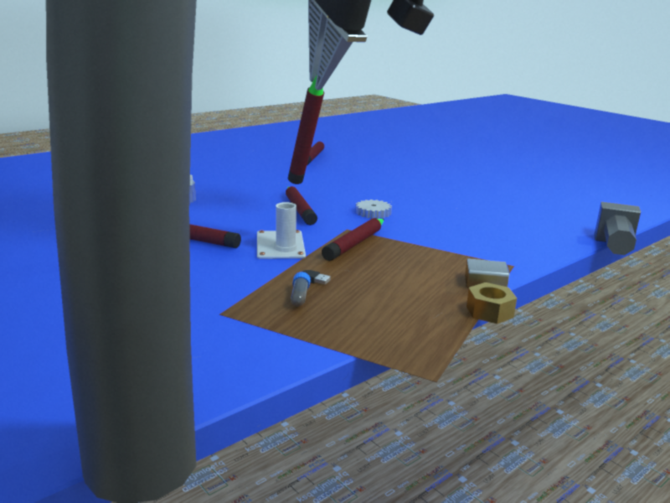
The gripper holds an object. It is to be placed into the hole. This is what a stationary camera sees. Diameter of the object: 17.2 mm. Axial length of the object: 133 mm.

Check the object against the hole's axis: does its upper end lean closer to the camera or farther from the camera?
Closer
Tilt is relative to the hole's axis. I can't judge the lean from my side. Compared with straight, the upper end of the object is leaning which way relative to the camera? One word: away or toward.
toward
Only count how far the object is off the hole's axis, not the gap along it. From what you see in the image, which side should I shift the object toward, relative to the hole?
The left
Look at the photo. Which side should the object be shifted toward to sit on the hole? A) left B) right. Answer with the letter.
A
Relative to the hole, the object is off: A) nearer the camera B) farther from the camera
B
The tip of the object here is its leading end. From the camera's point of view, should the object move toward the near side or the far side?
Toward the near side.
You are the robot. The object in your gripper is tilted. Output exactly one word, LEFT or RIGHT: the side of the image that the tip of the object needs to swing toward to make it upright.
RIGHT
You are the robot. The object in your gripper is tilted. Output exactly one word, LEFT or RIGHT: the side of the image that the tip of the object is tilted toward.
LEFT
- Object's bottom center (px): (295, 180)
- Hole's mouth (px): (286, 205)
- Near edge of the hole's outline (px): (285, 208)
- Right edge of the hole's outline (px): (294, 205)
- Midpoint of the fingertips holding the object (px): (315, 84)
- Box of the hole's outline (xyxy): [277, 203, 294, 208]
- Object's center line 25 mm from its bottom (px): (299, 161)
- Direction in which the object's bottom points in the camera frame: [-0.22, 0.71, 0.67]
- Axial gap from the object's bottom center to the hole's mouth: 26 mm
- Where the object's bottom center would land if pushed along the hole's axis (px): (294, 202)
